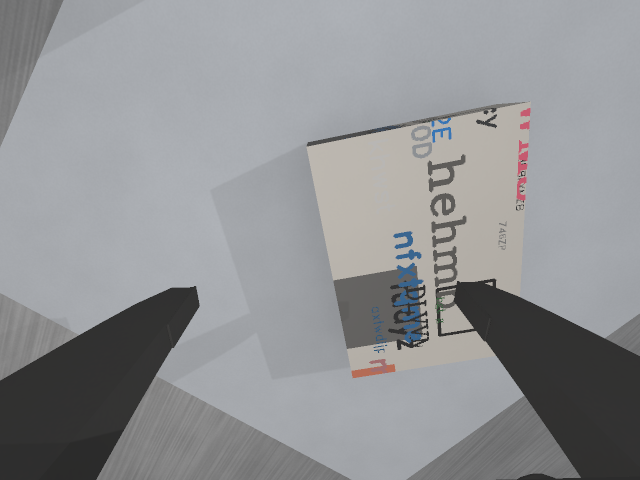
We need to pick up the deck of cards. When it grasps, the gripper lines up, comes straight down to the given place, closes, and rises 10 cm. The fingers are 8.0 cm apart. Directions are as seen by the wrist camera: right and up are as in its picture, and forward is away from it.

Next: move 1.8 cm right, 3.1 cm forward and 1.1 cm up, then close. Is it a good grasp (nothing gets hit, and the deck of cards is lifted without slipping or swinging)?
No
